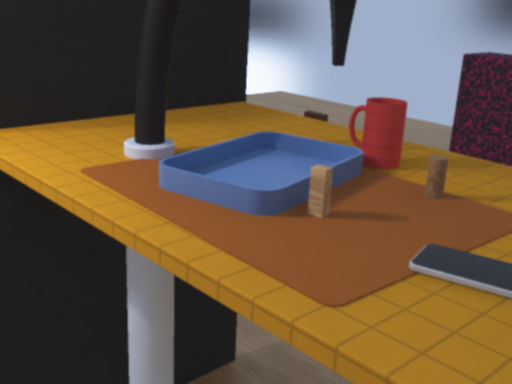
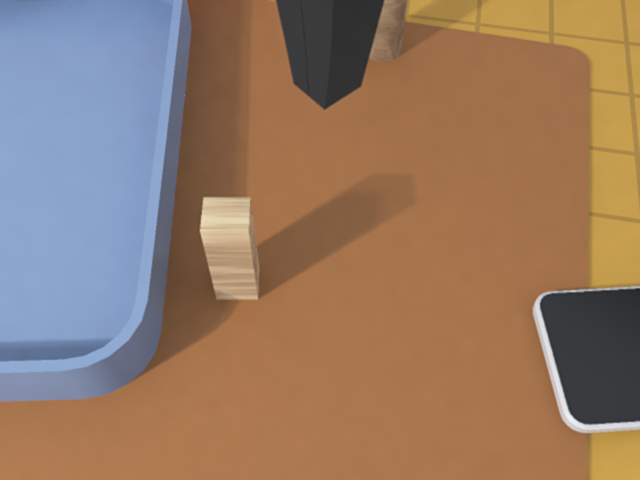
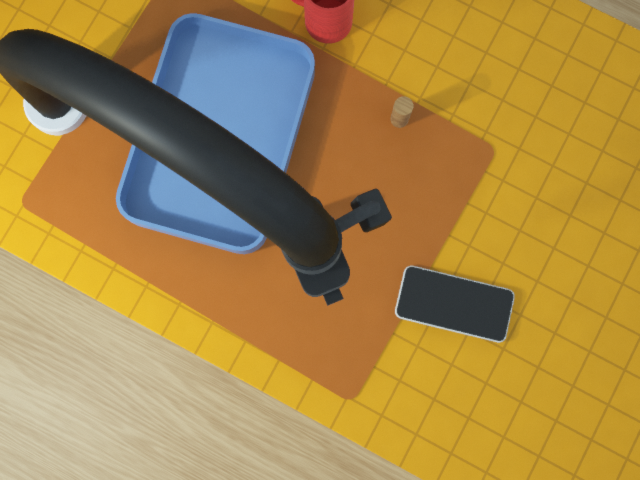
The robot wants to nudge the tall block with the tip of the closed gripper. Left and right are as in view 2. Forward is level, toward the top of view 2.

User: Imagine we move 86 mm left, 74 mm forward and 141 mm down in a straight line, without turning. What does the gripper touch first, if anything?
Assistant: Nothing
